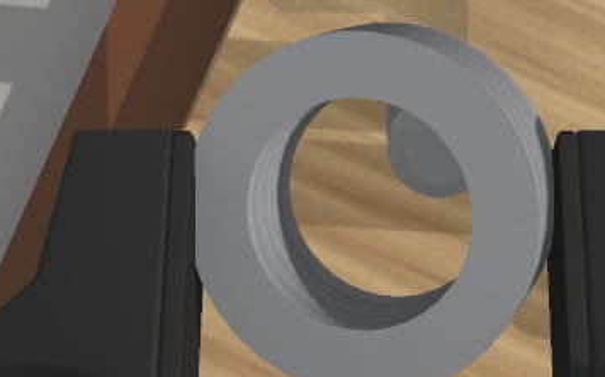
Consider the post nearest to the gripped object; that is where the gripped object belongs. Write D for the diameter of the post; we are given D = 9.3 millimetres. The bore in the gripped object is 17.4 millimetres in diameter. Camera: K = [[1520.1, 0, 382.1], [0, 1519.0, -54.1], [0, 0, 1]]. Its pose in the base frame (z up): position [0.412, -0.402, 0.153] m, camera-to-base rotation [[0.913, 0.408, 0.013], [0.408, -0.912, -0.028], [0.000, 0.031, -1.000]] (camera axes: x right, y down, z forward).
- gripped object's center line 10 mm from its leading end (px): [359, 212]
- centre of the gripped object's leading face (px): [391, 189]
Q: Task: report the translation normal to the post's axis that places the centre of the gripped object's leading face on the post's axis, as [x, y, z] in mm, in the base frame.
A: [3.2, 3.3, 0.0]
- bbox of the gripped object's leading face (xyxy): [233, 22, 559, 356]
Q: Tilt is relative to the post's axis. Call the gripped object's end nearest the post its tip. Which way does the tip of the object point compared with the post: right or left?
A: Right
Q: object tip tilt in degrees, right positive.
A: 14.3
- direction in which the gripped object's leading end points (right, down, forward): [0.25, -0.02, 0.97]
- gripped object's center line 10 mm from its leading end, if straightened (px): [392, 215]
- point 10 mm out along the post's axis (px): [444, 168]
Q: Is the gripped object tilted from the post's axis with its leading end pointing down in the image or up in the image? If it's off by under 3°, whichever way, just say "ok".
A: ok
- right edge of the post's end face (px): [475, 148]
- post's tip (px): [439, 148]
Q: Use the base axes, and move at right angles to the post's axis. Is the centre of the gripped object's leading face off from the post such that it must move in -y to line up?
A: no
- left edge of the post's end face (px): [404, 148]
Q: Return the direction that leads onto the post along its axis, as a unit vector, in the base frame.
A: [0.00, 0.00, -1.00]
